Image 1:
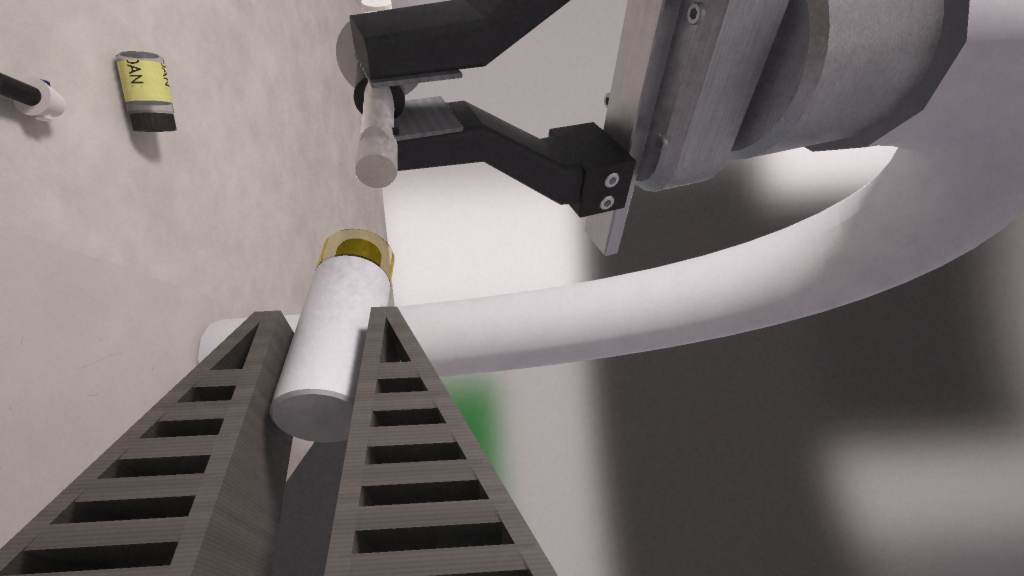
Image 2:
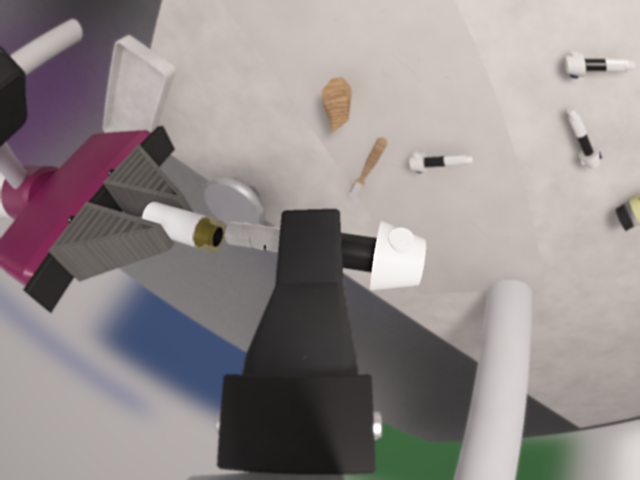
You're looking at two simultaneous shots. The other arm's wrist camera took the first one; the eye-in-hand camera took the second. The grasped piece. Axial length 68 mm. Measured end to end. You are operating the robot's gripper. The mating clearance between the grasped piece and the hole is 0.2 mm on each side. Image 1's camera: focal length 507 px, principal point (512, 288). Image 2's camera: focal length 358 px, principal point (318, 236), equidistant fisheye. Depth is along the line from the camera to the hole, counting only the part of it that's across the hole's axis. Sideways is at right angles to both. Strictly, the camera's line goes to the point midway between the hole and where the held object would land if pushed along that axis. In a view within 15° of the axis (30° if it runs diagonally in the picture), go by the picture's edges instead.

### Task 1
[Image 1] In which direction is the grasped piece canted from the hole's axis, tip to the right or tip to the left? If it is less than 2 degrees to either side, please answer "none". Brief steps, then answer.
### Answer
Tip at (376, 171)
30 mm back along its center line: (379, 99)
If it were straight, that would be at (392, 105)
The difference has a component of 14.4 px to the left
At about 4.46 px/mm, that's 14.4 / 4.46 = 3.2 mm
Its tail end leans asin(3.2 / 30) = 6° that way, so its tip points to the right
=> Right
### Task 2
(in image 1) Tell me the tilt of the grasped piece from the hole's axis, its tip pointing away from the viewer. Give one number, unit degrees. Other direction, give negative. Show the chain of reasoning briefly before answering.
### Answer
Tip at (376, 171)
30 mm back along its center line: (379, 99)
If it were straight, that would be at (392, 105)
The difference has a component of 2.6 px toward the viewer
At about 3.98 px/mm, that's 2.6 / 3.98 = 0.7 mm
Its tail end leans asin(0.7 / 30) = 1° that way, so its tip points away from the viewer
=> 1
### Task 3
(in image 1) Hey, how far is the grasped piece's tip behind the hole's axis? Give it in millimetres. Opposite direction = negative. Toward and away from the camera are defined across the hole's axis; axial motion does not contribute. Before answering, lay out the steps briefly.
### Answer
Image 1: tip at (376, 171), hole at (359, 255)
Image 2: tip at (230, 232), hole at (217, 236)
Let g be the gap along the axis, d the offset away from image 1's camera, and s the offset to the right in image 1
s ≈ -0.7 mm
In image 1 it looks 16.7 mm out along the axis: 0.66 g - 0.75 d = 16.7
In image 2 it looks 3.9 mm out along the axis: 0.88 g + 0.47 d - 0.08 s = 3.9
Solving: g = 11.1 mm, d = -12.5 mm
=> -12.5
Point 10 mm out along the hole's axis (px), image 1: (366, 224)
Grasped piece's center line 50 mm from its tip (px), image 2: (368, 254)
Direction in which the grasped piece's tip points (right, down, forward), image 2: [-0.97, -0.14, 0.21]
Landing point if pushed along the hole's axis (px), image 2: (205, 225)
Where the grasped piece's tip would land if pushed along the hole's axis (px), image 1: (368, 203)
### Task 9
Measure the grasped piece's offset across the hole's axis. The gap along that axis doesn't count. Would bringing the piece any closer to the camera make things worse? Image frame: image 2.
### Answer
Yes
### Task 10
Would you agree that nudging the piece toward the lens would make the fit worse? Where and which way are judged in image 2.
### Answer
Yes
